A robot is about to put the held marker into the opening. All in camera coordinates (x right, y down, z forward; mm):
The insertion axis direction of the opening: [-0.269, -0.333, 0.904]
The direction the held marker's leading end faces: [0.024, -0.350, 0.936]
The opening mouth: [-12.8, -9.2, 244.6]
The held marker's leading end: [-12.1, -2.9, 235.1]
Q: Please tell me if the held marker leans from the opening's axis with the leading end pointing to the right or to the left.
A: right
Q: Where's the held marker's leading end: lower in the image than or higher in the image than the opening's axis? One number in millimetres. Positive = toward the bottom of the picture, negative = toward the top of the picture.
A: 2.7
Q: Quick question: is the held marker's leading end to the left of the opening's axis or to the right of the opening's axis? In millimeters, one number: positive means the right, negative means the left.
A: -2.3
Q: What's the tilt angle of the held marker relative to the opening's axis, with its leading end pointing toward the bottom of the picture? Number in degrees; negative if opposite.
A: 0
